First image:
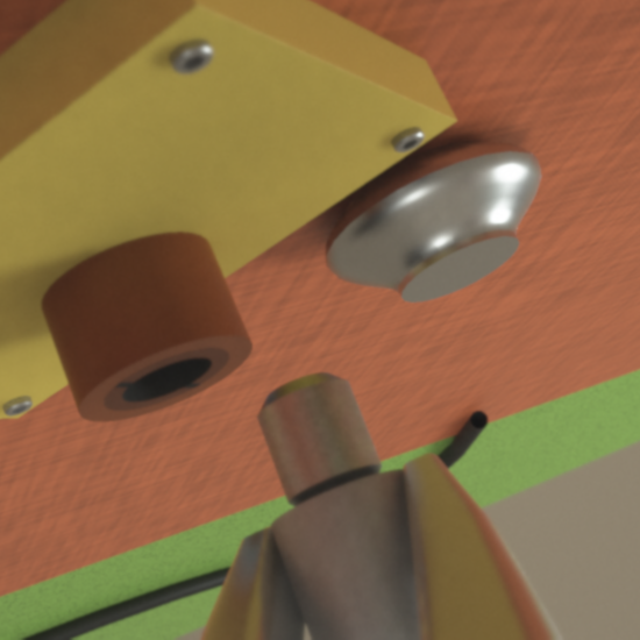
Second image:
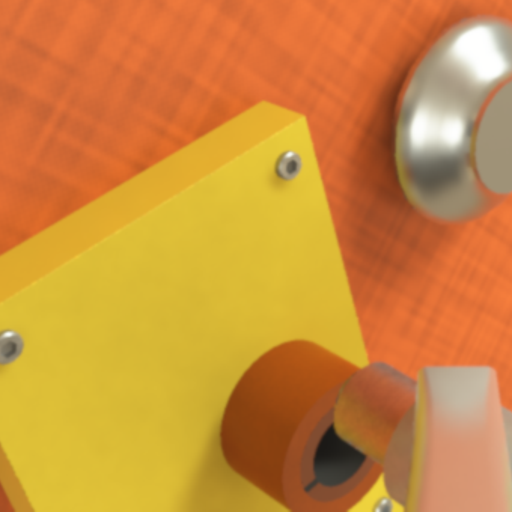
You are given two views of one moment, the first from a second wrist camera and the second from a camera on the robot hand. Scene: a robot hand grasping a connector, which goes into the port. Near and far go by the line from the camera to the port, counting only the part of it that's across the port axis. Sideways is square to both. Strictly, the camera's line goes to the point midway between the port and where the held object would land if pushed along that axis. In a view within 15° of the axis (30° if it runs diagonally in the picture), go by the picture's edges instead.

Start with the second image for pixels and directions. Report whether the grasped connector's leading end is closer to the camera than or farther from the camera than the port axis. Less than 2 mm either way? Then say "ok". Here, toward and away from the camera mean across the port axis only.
closer
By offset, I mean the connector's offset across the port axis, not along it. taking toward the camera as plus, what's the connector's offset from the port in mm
+16.6 mm
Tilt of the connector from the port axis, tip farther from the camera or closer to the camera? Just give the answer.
closer
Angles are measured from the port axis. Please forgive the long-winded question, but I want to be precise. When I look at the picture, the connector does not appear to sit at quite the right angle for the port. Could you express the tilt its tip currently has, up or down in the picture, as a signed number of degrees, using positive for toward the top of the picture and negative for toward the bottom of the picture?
+2°
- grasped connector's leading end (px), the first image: (298, 387)
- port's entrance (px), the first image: (167, 379)
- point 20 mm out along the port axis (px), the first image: (224, 526)
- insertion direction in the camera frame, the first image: [-0.40, -0.84, 0.37]
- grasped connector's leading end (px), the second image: (357, 396)
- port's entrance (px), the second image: (343, 448)
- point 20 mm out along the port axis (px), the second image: (439, 509)
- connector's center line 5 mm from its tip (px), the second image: (382, 412)
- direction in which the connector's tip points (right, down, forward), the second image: [-0.72, -0.30, 0.63]
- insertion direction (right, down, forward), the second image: [-0.72, -0.25, 0.64]
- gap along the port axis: 10.5 mm
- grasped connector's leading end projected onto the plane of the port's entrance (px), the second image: (307, 367)
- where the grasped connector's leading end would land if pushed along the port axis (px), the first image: (264, 309)
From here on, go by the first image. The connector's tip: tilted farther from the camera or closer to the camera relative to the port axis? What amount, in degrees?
closer, 1 degree
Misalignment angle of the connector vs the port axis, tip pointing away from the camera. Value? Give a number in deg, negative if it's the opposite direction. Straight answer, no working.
-1
